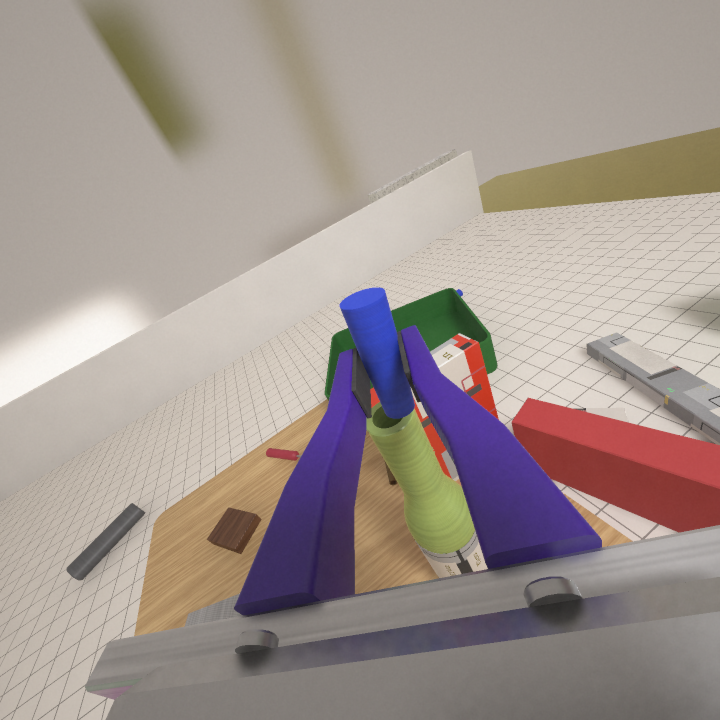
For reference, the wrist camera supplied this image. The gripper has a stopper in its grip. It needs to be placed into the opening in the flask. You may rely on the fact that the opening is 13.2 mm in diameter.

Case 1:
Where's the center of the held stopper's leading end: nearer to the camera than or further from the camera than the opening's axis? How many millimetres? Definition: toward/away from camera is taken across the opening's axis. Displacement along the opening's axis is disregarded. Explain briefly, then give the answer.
Tip at (399, 407), opening at (388, 414)
Gap along the axis ≈ 7.4 mm
Pushed straight in, it lands at (406, 421)
Its miss has a component of 14.1 px nearer to the camera
Scale that way ≈ 1.85 px/mm
Offset = 14.1 / 1.85 = 7.6 mm
Answer: 7.6 mm nearer
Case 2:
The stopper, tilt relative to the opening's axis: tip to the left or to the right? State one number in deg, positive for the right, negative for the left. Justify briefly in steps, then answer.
Tip at (399, 407)
30 mm back along its center line: (374, 333)
If it were straight, that would be at (365, 337)
The difference has a component of 9.1 px to the right
At about 3.34 px/mm, that's 9.1 / 3.34 = 2.7 mm
Its tail end leans asin(2.7 / 30) = 5° that way, so its tip points to the left
Answer: -5
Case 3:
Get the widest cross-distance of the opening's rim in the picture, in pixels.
35
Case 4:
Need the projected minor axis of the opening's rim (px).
23
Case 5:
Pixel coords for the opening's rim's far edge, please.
(383, 404)
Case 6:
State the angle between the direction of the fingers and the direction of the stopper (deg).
91
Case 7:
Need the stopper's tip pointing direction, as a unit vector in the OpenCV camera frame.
[0.32, 0.81, 0.50]
